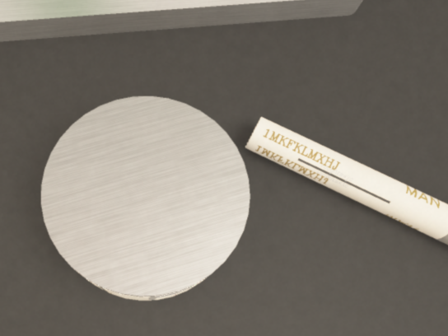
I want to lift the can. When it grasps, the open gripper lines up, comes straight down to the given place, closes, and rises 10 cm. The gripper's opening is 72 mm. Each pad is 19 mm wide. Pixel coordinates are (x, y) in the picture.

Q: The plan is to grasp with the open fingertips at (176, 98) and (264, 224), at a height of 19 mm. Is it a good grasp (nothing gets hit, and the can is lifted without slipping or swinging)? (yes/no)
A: no
